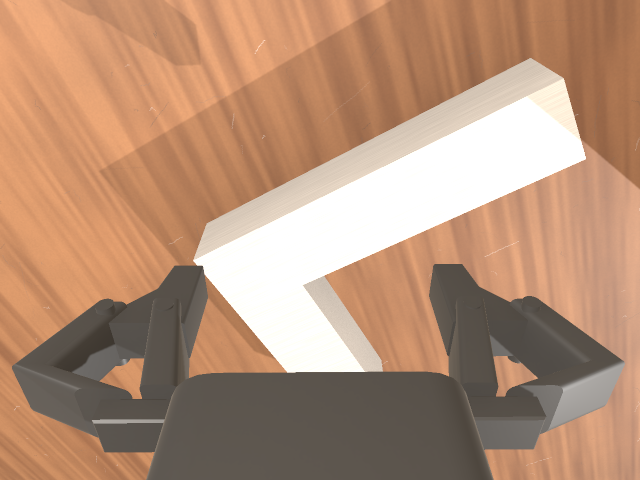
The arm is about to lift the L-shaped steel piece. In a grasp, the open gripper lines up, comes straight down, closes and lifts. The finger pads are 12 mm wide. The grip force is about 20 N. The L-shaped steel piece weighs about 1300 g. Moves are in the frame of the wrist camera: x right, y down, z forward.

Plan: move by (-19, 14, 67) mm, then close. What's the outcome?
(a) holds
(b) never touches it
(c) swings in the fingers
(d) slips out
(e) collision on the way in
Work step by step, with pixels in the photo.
Open fingertips: (198, 302) and (353, 301)
Their height above the table: 10 mm
Way in: clear.
The fingers overlap it by 17 mm from their tips.
Width at the pads: 37 mm
Once gripped, the pads press on it about 25° from head-on.
Weight: about 1300 g
Center of mass: (351, 254), 36 mm horizontally from the middle of where it's gripped
That's more twist than the pads can resist.
Answer: c

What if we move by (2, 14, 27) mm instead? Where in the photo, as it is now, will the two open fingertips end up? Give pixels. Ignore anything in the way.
(230, 316) and (420, 315)

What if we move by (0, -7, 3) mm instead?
(208, 258) and (428, 256)
